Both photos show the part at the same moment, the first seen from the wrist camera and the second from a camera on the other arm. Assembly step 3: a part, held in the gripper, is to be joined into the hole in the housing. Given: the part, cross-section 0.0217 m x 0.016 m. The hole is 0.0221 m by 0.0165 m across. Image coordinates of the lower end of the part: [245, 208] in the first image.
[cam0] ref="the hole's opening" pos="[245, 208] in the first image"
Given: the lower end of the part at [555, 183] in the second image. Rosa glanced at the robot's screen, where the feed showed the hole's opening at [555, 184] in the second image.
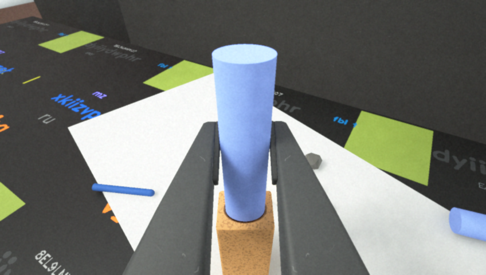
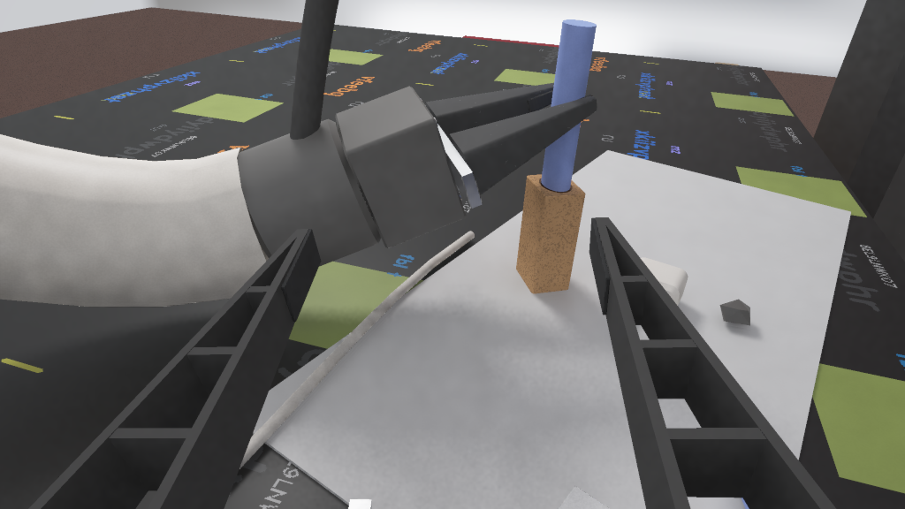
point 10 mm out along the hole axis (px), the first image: [245, 197]
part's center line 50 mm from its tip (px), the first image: [244, 140]
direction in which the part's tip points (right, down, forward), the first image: [0.01, 0.76, 0.65]
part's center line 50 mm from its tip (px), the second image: [568, 99]
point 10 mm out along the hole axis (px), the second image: [557, 168]
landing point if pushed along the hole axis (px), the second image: [555, 184]
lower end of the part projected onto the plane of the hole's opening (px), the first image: [245, 208]
